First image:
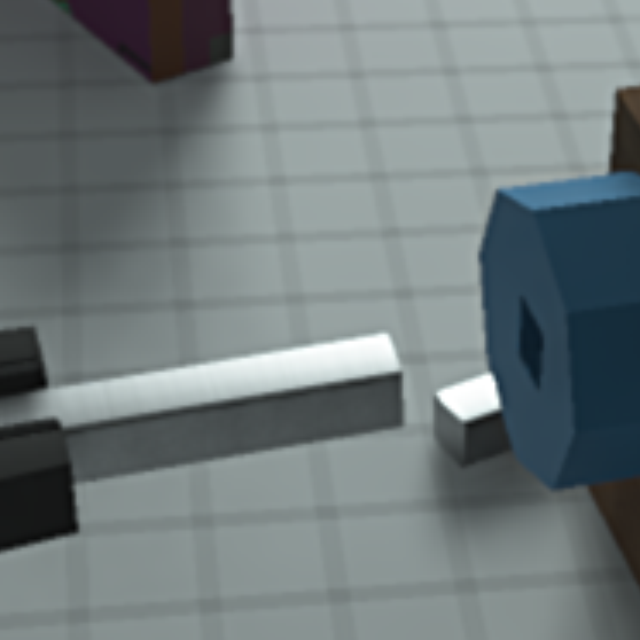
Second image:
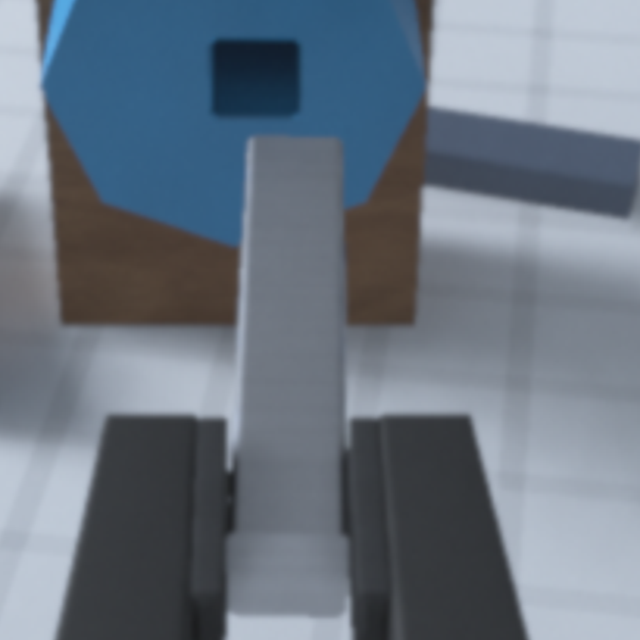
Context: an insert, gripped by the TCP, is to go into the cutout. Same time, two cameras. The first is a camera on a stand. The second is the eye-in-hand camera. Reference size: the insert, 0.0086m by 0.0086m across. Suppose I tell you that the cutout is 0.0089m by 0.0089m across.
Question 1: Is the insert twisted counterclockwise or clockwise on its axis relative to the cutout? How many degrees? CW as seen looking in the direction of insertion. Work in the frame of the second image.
0.0°

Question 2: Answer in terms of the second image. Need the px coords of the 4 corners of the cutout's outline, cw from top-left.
[210, 40], [300, 40], [299, 117], [211, 117]

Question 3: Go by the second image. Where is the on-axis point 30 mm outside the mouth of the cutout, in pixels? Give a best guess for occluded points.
[254, 251]

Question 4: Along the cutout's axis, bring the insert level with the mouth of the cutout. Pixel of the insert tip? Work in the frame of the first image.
[539, 358]

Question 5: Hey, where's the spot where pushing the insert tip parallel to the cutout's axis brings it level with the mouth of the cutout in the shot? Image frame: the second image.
[292, 76]

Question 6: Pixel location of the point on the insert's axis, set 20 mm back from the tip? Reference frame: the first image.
[230, 408]

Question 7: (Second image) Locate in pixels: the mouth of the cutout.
[255, 79]

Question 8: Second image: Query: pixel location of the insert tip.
[294, 175]

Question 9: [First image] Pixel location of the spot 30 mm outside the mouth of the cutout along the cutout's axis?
[293, 379]

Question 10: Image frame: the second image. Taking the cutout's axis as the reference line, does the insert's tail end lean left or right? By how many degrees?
left, 1.4°

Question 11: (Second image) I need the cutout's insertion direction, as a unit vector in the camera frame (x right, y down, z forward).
[0.00, -0.60, 0.80]

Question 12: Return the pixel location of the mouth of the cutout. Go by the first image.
[529, 343]

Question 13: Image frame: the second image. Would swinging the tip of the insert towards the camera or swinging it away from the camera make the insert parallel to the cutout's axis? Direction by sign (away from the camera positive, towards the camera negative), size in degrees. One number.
2.1

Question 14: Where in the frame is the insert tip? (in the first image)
[394, 380]

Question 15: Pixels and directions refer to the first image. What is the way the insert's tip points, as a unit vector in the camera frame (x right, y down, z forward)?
[0.95, -0.15, 0.27]

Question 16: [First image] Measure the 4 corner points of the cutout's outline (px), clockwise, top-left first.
[520, 294], [543, 335], [539, 393], [517, 351]
